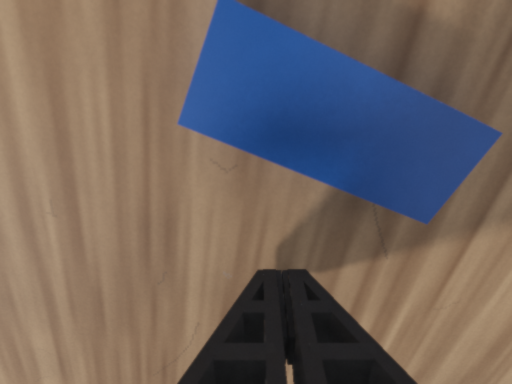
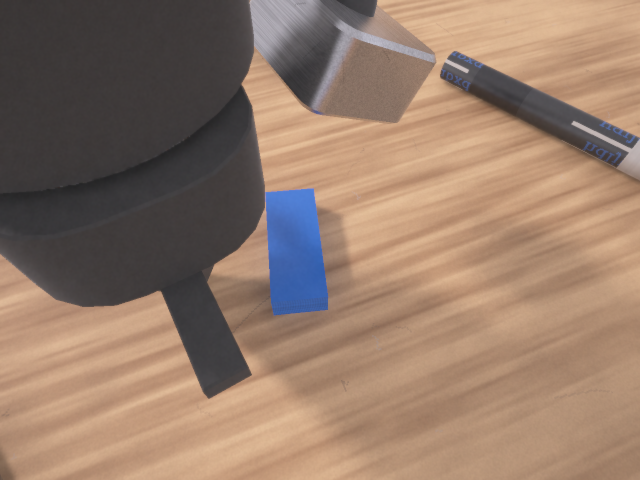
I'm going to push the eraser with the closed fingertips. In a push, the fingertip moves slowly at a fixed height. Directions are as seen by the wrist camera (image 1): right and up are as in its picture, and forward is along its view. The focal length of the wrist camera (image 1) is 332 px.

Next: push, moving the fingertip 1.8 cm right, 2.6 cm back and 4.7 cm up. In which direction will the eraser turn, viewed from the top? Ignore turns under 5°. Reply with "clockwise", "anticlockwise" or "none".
anticlockwise
